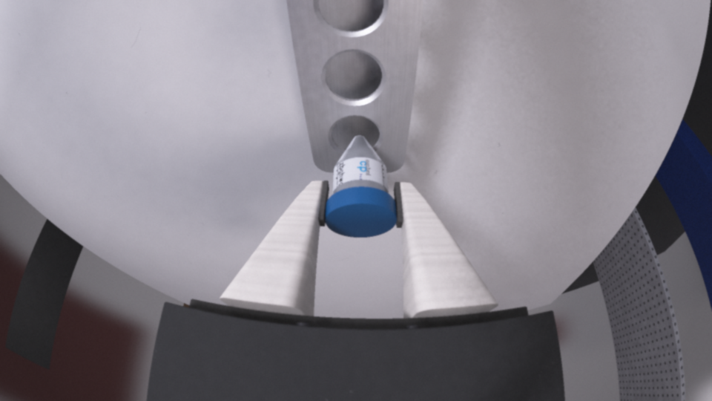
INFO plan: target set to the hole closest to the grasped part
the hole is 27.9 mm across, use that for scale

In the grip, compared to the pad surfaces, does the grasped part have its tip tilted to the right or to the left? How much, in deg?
2° left
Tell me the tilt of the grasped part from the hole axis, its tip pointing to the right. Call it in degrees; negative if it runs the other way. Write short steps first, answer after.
Tip at (359, 139)
50 mm back along its center line: (361, 216)
If it were straight, that would be at (357, 211)
The difference has a component of 4.0 px to the right
At about 2.22 px/mm, that's 4.0 / 2.22 = 1.8 mm
Its back end leans asin(1.8 / 50) = 2° that way, so its tip points to the left
=> -2
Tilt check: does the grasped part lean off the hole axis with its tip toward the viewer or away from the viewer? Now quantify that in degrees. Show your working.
If it were straight, the grasped part would be seen about 39° from end-on
It's seen about 44° from end-on
Its back end leans 44 - 39 = 5° away from the viewer, so its tip points toward the viewer
=> 5° toward
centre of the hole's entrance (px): (355, 137)
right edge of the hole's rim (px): (379, 138)
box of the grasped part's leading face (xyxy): [353, 135, 365, 143]
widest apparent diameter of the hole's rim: 49 px
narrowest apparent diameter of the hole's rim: 38 px
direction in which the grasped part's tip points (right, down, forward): [-0.01, -0.84, 0.54]
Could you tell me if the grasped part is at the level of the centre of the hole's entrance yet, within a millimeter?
yes
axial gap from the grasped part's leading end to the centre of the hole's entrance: 0.4 mm
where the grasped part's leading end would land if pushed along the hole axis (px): (359, 138)
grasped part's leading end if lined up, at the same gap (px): (355, 138)
